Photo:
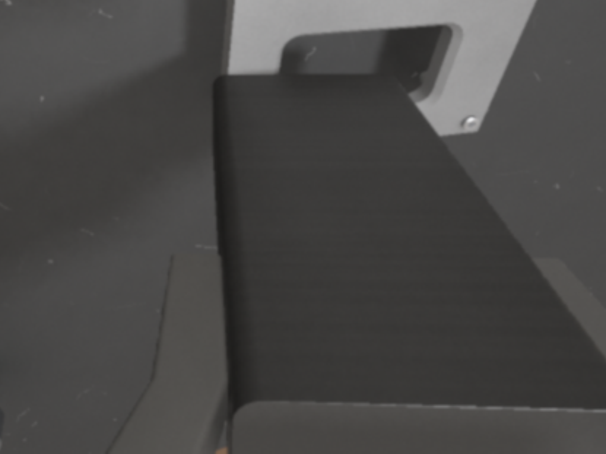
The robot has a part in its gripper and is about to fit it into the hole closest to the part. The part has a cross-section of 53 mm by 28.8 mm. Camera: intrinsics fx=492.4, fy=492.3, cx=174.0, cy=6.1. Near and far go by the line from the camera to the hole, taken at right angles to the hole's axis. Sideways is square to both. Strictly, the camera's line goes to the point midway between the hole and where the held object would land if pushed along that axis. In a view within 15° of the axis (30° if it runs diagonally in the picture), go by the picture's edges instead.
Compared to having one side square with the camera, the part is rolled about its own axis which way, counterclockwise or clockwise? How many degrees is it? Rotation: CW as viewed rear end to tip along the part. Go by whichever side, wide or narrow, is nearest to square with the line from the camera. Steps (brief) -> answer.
Across its tip, its midline runs from x=212, y=116 to x=393, y=116
Square to the camera, that would run from x=217, y=141 to x=392, y=90
So it's rolled about 20° clockwise
Final answer: Clockwise, 20 degrees

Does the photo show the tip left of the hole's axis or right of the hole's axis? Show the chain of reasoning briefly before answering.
Tip at x=302, y=116, hole at x=365, y=76
Gap along the axis ≈ 7.3 mm
Pushed straight in, it lands at x=292, y=100
Its miss has a component of 73.6 px left
Scale that way ≈ 3.29 px/mm
Offset = 73.6 / 3.29 = 22.4 mm
Final answer: Left

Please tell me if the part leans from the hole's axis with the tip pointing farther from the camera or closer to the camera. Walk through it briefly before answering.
If it were straight, the part would be seen about 49° from end-on
It's seen about 36° from end-on
Its rear end leans 49 - 36 = 13° closer to the camera, so its tip points farther from the camera
Final answer: Farther

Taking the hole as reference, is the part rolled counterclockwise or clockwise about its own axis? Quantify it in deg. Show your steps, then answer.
Across its tip, its midline runs from x=212, y=116 to x=393, y=116
Matched to the hole, that would run from x=212, y=113 to x=392, y=119
So it's rolled about 2° counterclockwise
Final answer: Counterclockwise, 2 degrees
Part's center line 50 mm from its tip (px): x=351, y=258
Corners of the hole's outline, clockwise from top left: x=286, y=40, x=461, y=26, x=432, y=106, x=273, y=122
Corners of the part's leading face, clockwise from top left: x=212, y=74, x=400, y=73, x=386, y=156, x=212, y=156
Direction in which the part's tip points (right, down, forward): [0.04, -0.37, 0.93]
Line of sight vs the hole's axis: 49 degrees
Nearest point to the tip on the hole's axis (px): x=377, y=91
